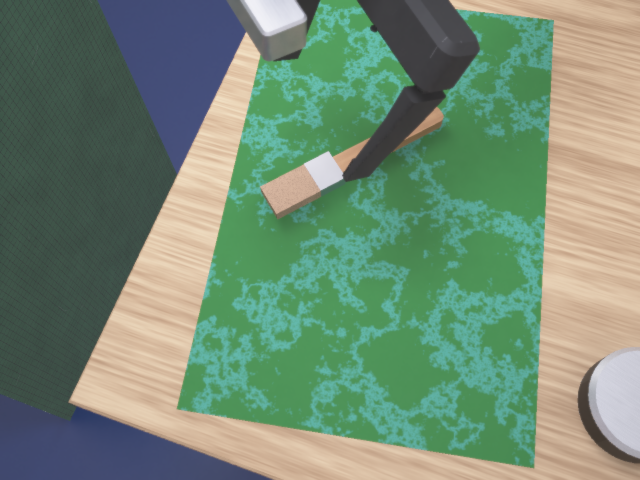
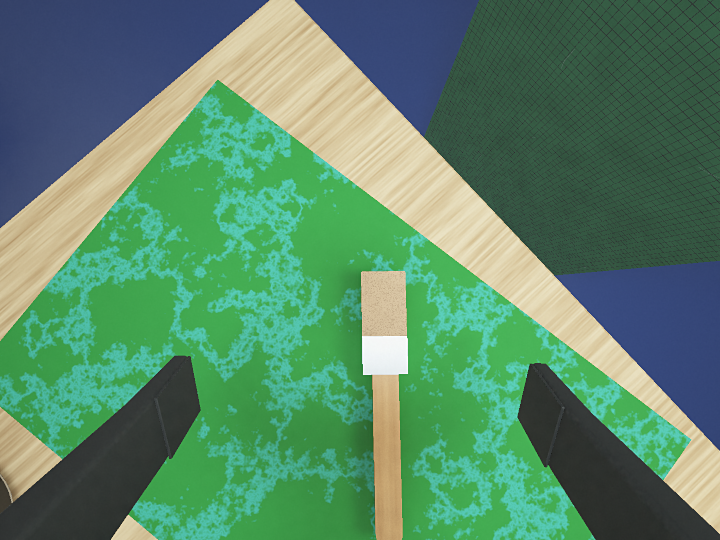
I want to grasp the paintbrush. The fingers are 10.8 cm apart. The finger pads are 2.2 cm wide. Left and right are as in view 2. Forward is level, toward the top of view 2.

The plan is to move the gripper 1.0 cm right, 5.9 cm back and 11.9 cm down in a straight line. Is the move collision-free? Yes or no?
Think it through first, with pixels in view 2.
Path of the gripper's tip: [359, 387] to [375, 429]
Height above the table: 13.8 cm to 1.9 cm
Nothing is in the way.
Answer: Yes
